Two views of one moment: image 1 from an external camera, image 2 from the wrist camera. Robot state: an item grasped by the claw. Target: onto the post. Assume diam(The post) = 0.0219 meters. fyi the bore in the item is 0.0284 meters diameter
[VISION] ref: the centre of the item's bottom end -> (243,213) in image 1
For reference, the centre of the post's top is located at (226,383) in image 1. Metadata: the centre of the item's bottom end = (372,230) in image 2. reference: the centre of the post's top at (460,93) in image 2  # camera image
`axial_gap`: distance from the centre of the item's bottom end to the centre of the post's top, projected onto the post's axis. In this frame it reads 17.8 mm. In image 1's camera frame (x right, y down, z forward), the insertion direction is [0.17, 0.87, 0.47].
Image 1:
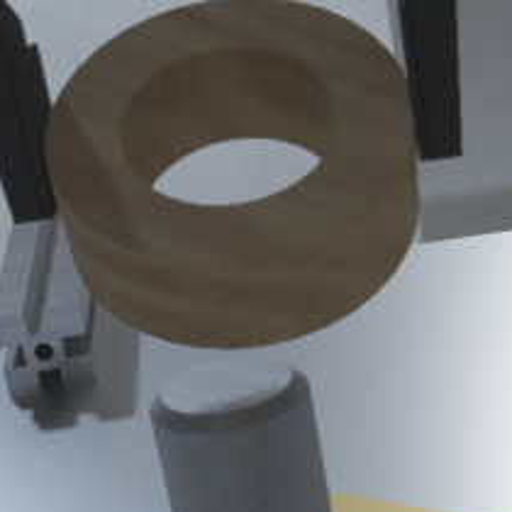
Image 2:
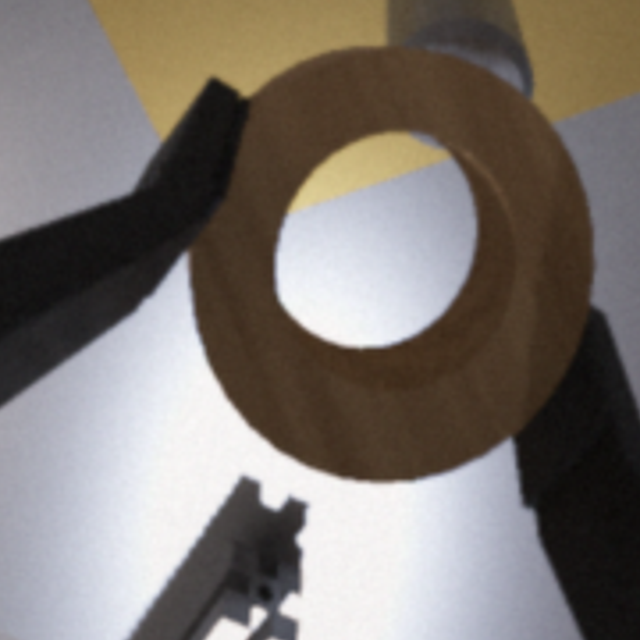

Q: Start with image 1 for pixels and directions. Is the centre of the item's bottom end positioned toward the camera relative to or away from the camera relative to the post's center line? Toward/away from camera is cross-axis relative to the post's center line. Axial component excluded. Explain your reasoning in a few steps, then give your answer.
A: Image 1: leading end at (243,213), post at (226,383)
Image 2: leading end at (372,230), post at (460,93)
Let g be the gap along the axis, d the offset away from image 1's camera, and s the offset to the right in image 1
s ≈ 6.5 mm
In image 1 it looks 22.2 mm out along the axis: 0.92 g + 0.4 d - 0.01 s = 22.2
In image 2 it looks -14.0 mm across the axis (right is positive): -0.58 d - 0.81 s = -14.0
Solving: g = 17.7 mm, d = 15.1 mm
Final answer: away
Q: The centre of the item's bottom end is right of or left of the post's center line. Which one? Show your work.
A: Leading end at (243,213), post at (226,383)
Gap along the axis ≈ 17.8 mm
Pushed straight on, it lands at (265,333)
Its miss has a component of 47.8 px right
Scale that way ≈ 7.3 px/mm
Offset = 47.8 / 7.3 = 6.5 mm
Final answer: right
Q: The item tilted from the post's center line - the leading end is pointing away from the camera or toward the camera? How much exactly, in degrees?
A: away, 28 degrees
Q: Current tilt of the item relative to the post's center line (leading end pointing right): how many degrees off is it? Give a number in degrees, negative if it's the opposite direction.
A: -1
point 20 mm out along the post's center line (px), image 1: (198,243)
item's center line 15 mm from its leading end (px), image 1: (230,133)
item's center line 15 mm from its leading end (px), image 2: (397,255)
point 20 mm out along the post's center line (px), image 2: (472,172)
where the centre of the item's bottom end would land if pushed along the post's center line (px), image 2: (373,155)
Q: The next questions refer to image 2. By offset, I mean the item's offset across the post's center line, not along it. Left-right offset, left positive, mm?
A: 13.2 mm
